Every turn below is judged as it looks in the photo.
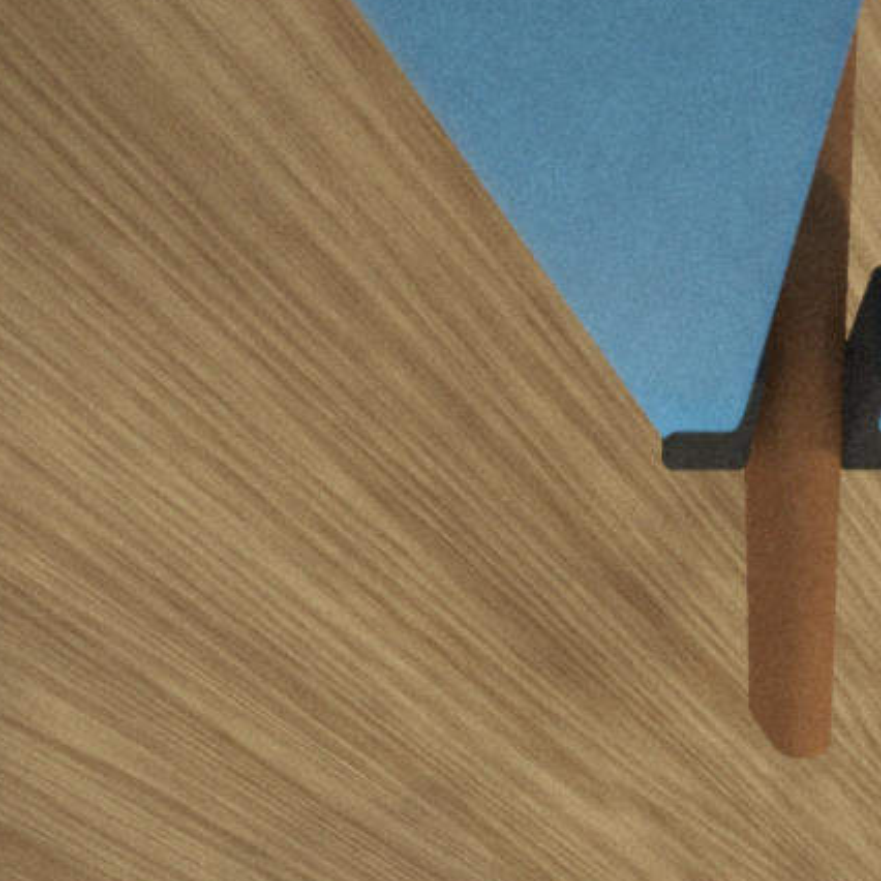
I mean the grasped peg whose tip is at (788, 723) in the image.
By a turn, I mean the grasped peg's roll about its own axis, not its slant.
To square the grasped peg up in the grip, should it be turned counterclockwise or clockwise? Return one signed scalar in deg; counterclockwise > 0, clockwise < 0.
-18
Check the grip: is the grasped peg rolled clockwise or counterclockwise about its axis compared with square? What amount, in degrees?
Counterclockwise, 18°
